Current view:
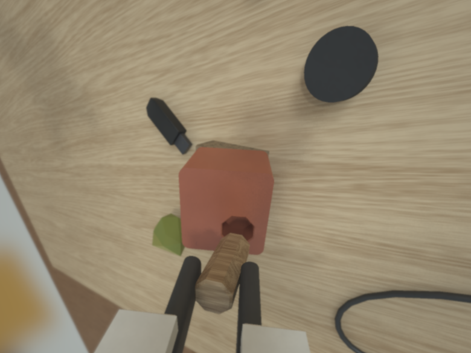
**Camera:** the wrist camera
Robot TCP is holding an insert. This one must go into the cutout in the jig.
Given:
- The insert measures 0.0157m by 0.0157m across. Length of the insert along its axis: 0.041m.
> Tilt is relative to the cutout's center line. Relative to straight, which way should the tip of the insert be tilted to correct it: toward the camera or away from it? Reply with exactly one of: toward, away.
toward
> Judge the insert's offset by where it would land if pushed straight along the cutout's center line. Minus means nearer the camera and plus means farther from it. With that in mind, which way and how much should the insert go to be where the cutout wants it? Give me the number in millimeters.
-3 mm
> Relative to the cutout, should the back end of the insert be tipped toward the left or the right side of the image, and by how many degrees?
Toward the right side, 10 degrees
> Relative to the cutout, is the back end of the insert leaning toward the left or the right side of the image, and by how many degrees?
Toward the left side, 10 degrees
